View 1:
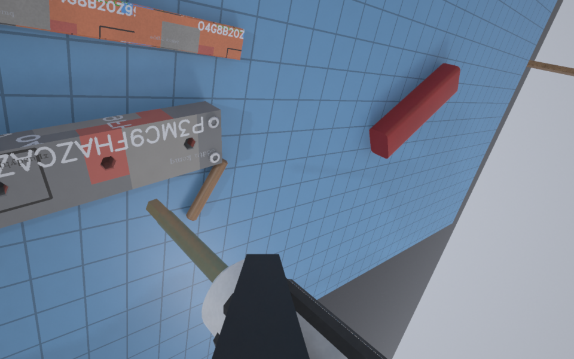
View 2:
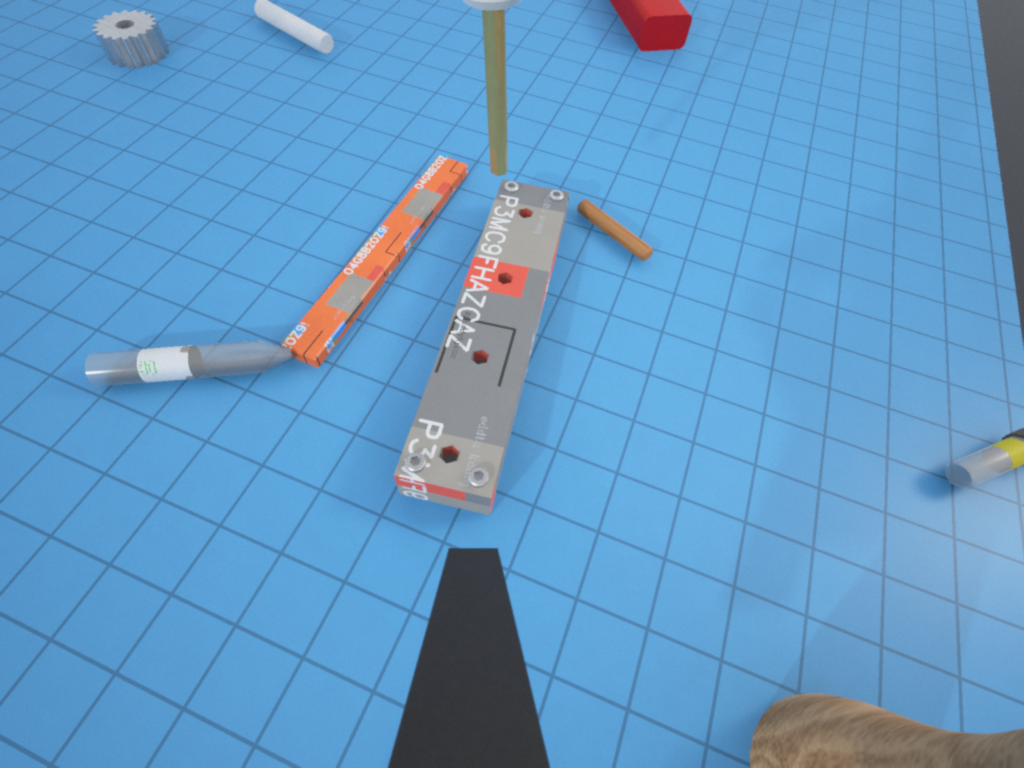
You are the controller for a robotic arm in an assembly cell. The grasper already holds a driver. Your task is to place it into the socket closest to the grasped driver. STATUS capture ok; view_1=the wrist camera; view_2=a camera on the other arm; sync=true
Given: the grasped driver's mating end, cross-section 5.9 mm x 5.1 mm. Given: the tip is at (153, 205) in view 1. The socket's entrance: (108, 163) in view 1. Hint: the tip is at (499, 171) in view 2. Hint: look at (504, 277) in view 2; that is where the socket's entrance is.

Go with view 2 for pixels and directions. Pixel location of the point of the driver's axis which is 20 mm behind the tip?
(497, 113)
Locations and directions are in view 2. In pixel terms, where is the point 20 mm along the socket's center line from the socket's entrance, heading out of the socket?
(507, 240)
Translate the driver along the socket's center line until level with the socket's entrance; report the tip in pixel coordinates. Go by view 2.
(495, 274)
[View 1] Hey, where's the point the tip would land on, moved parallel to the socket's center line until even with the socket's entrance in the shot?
(108, 154)
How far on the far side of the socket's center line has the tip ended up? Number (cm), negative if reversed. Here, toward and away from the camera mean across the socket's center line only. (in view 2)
0.16
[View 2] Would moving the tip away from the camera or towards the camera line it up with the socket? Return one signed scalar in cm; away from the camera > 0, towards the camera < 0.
-0.16
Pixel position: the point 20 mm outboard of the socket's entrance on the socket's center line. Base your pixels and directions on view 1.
(124, 182)
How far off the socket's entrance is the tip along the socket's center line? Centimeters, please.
4.83 cm
